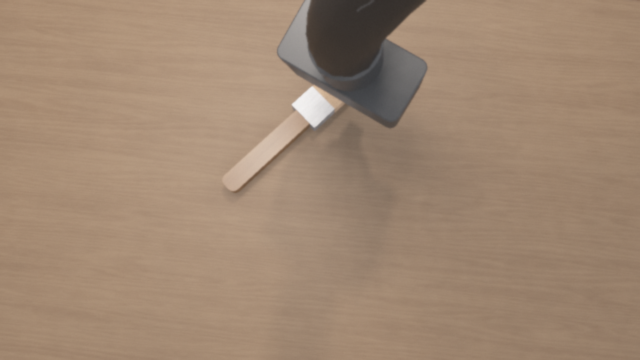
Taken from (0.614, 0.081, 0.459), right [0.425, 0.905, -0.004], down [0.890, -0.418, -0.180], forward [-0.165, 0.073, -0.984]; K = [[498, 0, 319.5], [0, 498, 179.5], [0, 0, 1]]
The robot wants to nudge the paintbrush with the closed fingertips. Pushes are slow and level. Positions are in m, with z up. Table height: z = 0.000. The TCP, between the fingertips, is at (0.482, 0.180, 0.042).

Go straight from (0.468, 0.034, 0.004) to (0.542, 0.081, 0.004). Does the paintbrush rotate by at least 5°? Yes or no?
Yes
